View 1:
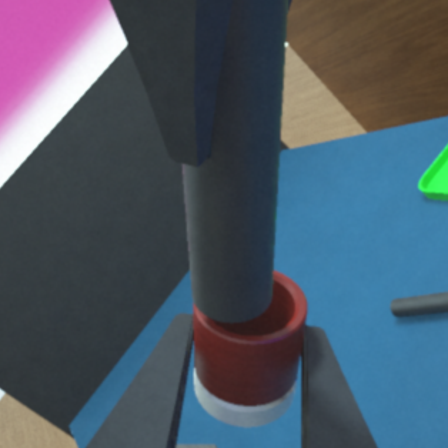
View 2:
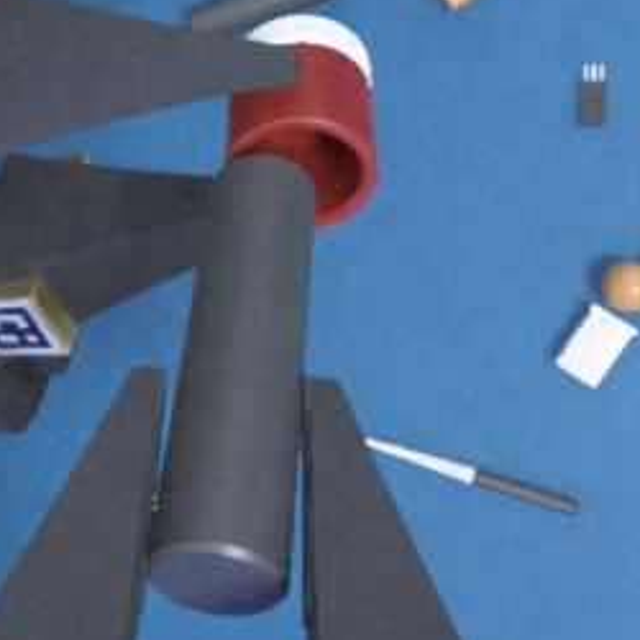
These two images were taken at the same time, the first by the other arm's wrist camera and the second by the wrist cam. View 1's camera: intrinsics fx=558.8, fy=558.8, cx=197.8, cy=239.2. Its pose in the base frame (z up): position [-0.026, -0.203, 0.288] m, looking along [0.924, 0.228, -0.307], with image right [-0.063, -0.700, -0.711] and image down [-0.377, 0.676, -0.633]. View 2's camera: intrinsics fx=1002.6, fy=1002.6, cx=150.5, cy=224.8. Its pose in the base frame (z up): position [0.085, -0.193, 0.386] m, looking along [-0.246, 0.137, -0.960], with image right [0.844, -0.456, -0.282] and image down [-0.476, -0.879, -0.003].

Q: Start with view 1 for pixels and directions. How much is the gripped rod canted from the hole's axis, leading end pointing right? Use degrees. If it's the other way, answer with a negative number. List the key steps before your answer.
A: Leading end at (231, 295)
30 mm back along its center line: (230, 155)
If it were straight, that would be at (238, 150)
The difference has a component of 7.1 px left
At about 6.59 px/mm, that's 7.1 / 6.59 = 1.1 mm
Its back end leans asin(1.1 / 30) = 2° that way, so its leading end points right
Final answer: +2
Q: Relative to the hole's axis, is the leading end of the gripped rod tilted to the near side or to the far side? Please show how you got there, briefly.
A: If it were straight, the gripped rod would be seen about 48° from end-on
It's seen about 45° from end-on
Its back end leans 48 - 45 = 3° to the near side, so its leading end points to the far side
Final answer: far side
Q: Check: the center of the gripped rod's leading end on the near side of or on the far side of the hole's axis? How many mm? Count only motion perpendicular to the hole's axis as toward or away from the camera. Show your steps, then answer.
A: View 1: leading end at (231, 295), hole at (250, 300)
View 2: leading end at (263, 191), hole at (300, 179)
Let g be the gap along the axis, d the offset away from view 1's camera, and s the offset to the right in view 1
s ≈ -3.5 mm
In view 1 it looks 0.6 mm out along the axis: 0.73 g + 0.68 d + 0.01 s = 0.6
In view 2 it looks -5.1 mm across the axis (right is positive): 0.96 d + 0.27 s = -5.1
Solving: g = 4.9 mm, d = -4.3 mm
Final answer: 4.3 mm to the near side
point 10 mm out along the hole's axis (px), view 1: (253, 260)
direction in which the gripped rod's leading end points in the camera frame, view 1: [0.05, 0.77, 0.64]
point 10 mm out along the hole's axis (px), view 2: (300, 227)
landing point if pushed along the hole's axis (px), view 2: (264, 168)
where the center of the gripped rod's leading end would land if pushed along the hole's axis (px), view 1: (231, 314)
